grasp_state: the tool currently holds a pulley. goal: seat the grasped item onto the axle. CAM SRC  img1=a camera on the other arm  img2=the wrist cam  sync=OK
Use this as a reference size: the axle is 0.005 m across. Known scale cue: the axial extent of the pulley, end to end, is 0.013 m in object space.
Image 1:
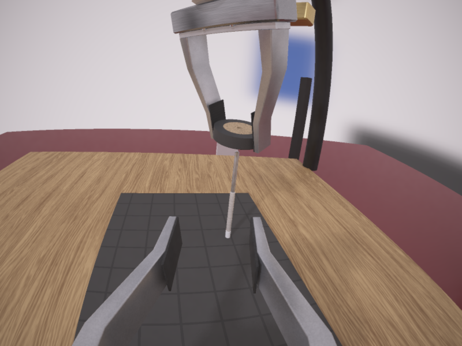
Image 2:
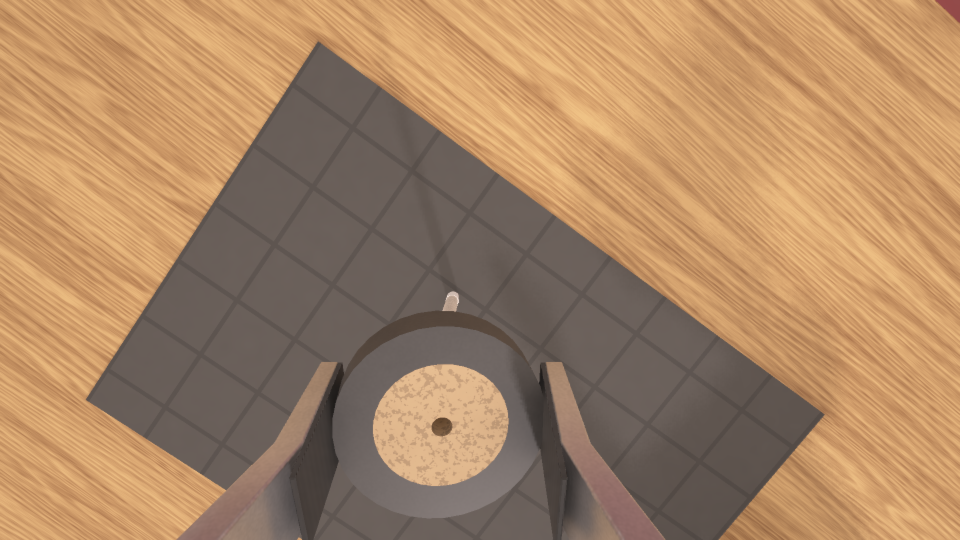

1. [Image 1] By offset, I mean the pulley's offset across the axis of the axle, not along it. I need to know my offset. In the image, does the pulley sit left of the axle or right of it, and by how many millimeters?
Left of it, 0.7 mm
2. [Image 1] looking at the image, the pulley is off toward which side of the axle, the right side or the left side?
the left side
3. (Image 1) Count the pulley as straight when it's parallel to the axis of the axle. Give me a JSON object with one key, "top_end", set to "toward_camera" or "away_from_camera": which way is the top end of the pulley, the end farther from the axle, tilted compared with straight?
{"top_end": "toward_camera"}
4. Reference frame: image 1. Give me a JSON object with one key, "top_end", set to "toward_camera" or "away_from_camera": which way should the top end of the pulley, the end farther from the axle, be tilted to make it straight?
{"top_end": "away_from_camera"}
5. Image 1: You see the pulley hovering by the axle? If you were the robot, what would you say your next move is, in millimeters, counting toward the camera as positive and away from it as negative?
-5.3 mm
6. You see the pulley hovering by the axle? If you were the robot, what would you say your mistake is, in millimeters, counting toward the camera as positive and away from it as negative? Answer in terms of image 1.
+5.3 mm
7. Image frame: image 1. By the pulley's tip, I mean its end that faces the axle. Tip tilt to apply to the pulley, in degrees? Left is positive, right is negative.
-2°
